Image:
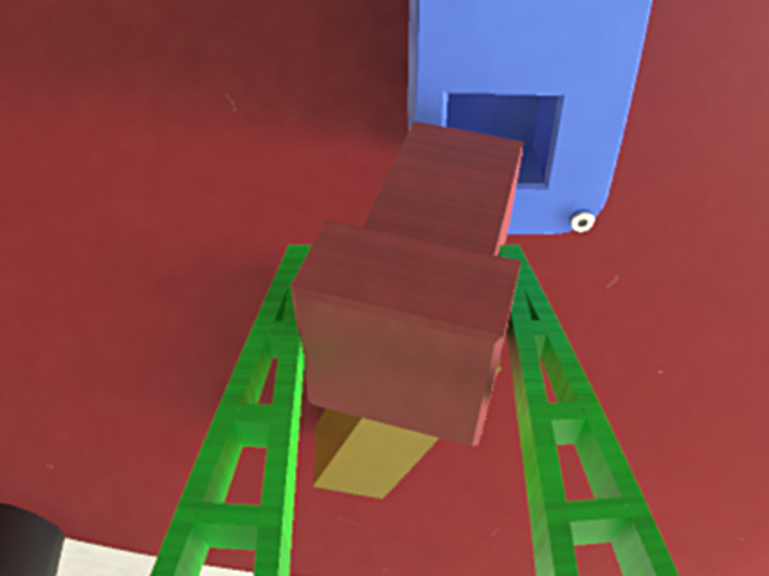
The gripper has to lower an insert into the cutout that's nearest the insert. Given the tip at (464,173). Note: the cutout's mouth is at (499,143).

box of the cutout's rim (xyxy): [442, 95, 559, 186]
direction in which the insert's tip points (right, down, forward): [0.30, -0.69, 0.66]
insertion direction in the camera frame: [0.00, -0.70, 0.71]
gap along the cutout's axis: 3.7 mm
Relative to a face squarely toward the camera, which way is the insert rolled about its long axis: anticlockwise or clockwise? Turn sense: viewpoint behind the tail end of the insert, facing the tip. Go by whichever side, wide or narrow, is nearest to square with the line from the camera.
anticlockwise
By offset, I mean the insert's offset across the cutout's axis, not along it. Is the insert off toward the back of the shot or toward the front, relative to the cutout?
Toward the back
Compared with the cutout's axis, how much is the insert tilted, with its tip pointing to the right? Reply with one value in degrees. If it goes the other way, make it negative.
17
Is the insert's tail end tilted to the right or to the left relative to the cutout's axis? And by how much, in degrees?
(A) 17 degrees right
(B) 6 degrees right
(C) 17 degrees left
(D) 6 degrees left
C
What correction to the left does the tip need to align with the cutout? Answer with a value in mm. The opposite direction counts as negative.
-8.8
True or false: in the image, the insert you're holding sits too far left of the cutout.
True
